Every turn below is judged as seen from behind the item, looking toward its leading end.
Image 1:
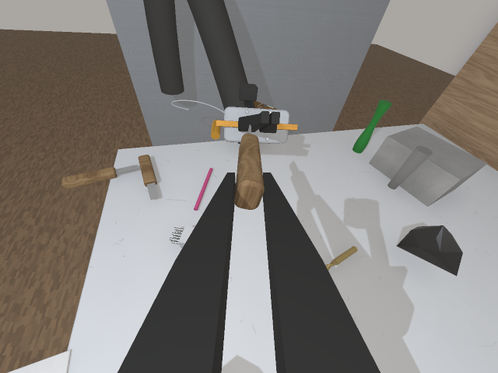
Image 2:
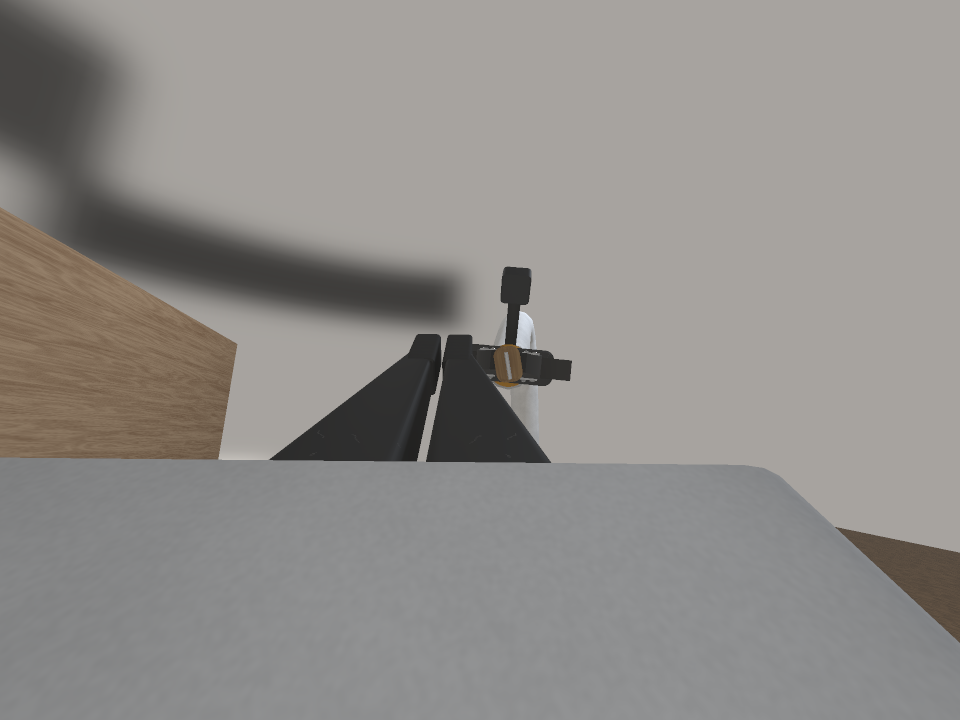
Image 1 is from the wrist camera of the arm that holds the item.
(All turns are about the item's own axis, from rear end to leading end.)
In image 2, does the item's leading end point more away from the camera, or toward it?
toward
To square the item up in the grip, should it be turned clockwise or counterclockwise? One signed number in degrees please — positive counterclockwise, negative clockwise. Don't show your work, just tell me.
14.5
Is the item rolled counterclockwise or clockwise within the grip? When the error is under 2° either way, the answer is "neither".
clockwise
